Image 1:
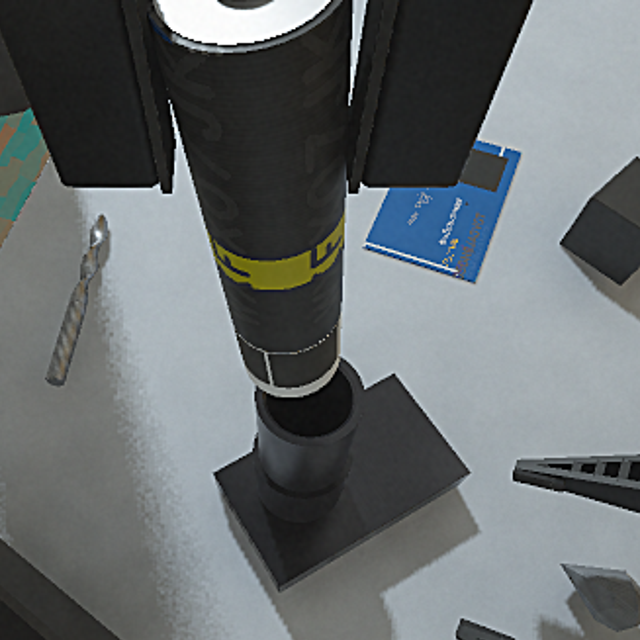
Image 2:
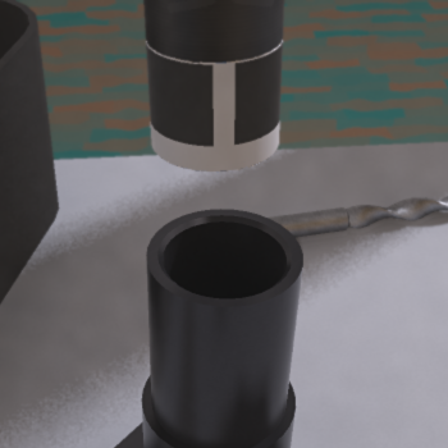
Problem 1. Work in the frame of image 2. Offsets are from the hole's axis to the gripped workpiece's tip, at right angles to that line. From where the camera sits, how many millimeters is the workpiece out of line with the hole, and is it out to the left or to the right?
2 mm, to the left
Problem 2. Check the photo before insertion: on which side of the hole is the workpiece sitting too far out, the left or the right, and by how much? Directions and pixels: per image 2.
The left, 2 mm
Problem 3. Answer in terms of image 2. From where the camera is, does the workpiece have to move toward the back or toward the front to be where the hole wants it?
front
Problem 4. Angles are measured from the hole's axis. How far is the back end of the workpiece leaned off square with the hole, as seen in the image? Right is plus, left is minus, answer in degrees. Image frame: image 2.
-2°
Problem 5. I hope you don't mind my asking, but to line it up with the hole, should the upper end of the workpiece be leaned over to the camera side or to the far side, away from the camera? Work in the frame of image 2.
Camera side
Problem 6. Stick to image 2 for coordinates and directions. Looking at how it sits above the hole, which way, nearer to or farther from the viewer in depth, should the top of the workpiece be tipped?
Toward the viewer
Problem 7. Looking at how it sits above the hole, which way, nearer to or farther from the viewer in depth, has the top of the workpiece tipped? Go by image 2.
Away from the viewer
